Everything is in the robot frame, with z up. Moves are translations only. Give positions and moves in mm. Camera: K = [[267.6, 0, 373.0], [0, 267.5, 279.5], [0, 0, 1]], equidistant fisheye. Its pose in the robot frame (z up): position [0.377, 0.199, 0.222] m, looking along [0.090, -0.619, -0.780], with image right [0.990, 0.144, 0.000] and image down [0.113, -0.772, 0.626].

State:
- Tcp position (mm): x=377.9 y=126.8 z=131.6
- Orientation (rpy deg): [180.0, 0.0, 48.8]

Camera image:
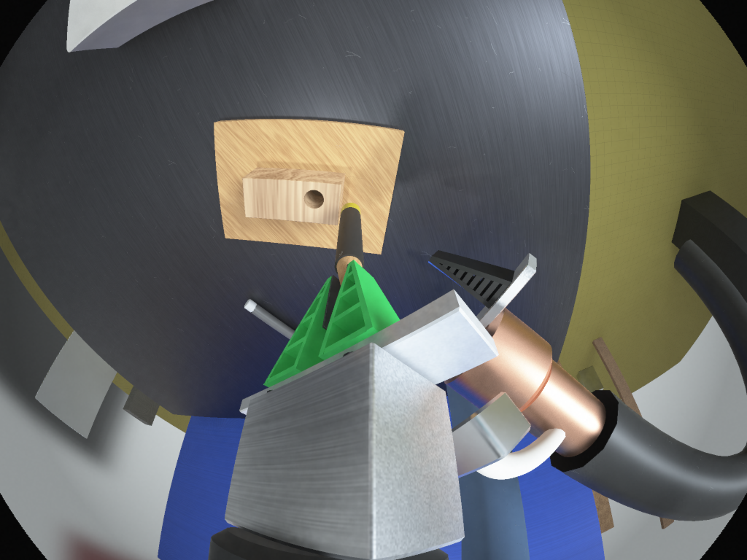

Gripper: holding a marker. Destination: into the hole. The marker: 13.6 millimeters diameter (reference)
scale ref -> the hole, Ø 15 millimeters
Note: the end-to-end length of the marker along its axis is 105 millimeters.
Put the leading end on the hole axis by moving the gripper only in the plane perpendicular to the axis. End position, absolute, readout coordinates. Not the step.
x=349.9 y=129.1 z=131.6
